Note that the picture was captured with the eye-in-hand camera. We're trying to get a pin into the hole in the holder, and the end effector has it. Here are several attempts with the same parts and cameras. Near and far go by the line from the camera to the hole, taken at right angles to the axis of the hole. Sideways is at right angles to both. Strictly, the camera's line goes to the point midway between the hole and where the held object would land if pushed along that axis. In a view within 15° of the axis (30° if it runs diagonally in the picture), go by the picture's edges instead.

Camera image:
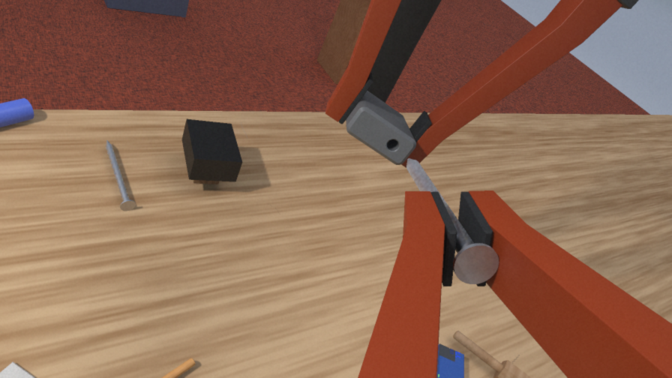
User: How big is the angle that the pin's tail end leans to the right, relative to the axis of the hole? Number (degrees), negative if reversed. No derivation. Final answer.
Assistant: 4.4
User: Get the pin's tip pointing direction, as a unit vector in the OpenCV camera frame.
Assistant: [-0.06, -0.40, 0.92]

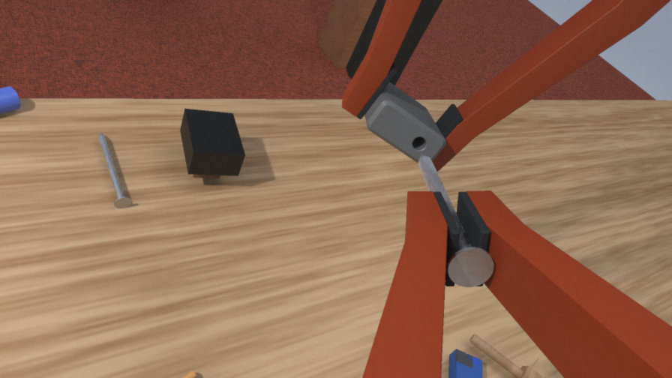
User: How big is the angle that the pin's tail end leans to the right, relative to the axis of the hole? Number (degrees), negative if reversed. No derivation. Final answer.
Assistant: 0.0
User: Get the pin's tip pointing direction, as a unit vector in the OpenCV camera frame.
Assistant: [0.02, -0.43, 0.90]

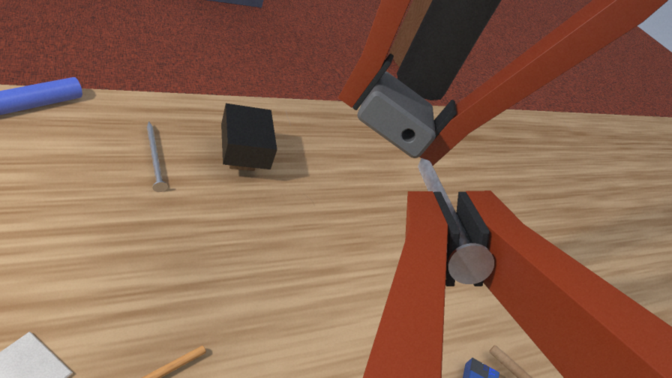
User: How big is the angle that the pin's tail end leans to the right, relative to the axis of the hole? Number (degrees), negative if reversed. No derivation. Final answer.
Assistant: 8.8
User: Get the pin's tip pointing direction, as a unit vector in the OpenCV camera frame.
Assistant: [0.02, -0.40, 0.92]

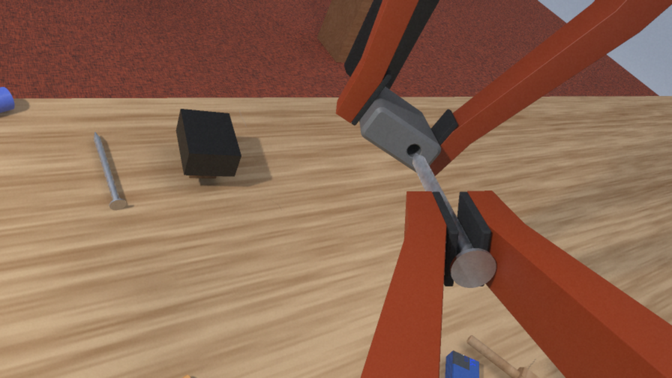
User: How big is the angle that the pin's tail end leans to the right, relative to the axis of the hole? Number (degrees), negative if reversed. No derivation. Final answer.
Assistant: 2.3
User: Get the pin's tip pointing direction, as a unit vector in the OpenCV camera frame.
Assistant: [-0.03, -0.44, 0.90]

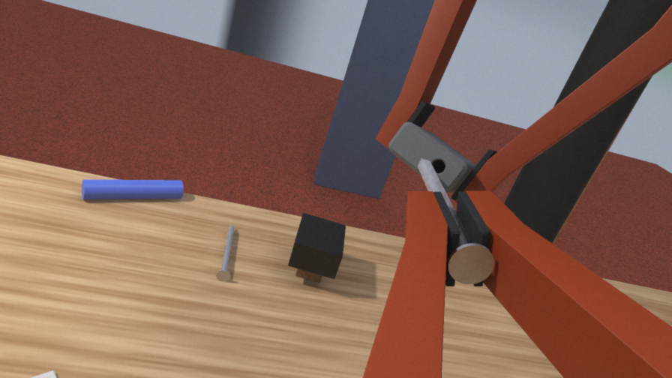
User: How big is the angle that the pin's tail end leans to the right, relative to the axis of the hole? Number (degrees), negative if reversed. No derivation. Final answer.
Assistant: 20.9
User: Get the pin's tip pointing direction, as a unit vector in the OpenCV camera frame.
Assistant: [0.02, -0.40, 0.92]

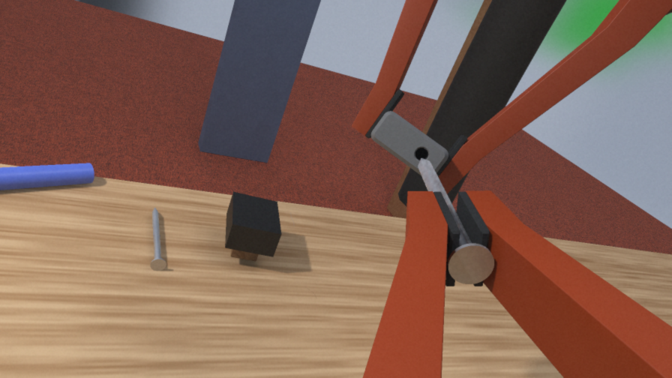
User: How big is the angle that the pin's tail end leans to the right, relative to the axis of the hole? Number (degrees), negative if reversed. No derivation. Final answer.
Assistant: 8.4
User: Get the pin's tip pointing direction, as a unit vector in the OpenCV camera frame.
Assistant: [0.02, -0.40, 0.92]

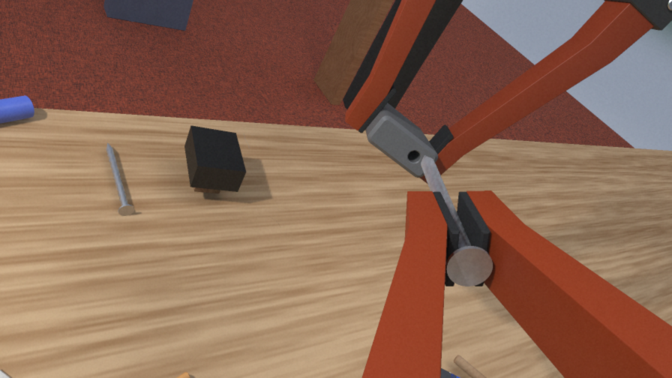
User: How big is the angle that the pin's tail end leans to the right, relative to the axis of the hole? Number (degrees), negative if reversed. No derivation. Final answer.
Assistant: -3.1
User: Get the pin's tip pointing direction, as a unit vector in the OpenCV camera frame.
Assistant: [0.04, -0.42, 0.91]

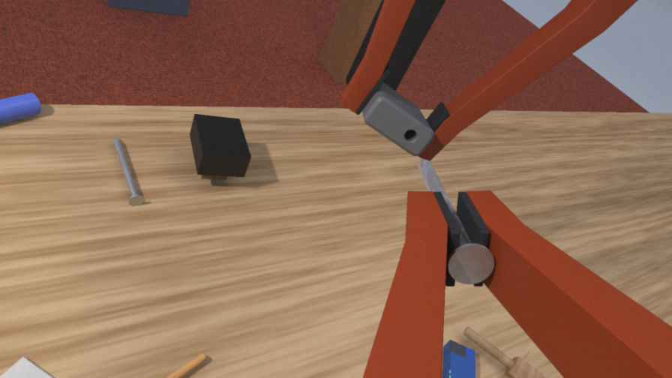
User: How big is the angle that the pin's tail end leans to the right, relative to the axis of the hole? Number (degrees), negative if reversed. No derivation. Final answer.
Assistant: 0.0
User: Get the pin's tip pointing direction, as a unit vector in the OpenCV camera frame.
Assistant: [0.02, -0.40, 0.92]
